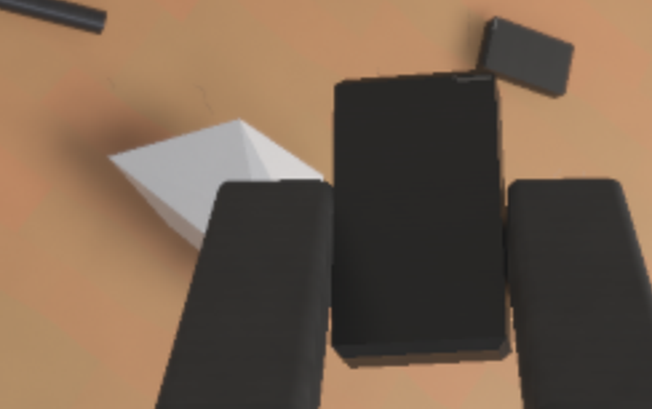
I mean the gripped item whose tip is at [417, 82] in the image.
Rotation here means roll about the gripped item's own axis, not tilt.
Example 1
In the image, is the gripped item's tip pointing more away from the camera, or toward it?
away

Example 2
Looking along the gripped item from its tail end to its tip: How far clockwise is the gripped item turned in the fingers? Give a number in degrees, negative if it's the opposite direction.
-8
